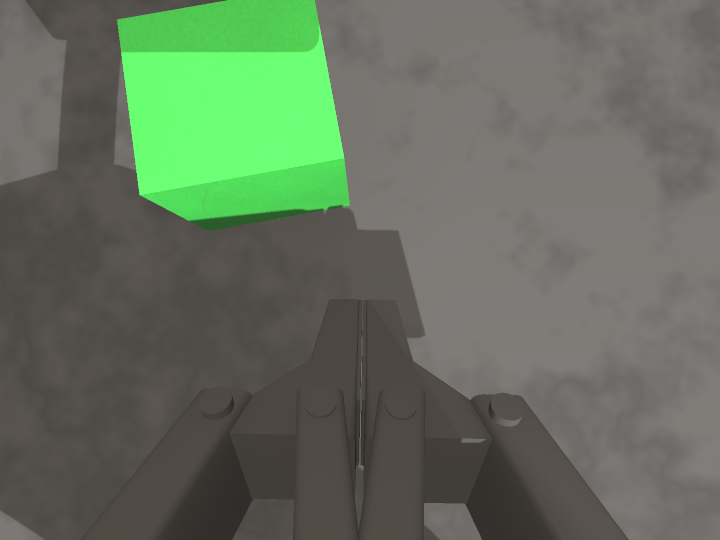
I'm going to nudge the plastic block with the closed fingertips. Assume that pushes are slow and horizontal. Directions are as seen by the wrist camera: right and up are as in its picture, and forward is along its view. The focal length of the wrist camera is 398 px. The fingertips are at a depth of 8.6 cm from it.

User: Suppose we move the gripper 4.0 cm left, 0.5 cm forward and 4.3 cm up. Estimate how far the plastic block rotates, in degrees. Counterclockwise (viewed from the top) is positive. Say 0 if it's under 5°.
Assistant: -28

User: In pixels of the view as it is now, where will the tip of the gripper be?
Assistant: (185, 143)

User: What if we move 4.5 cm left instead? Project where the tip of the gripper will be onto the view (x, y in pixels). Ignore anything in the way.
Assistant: (151, 335)

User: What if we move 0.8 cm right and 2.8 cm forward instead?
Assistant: (391, 319)

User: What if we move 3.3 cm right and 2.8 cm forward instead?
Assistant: (478, 319)
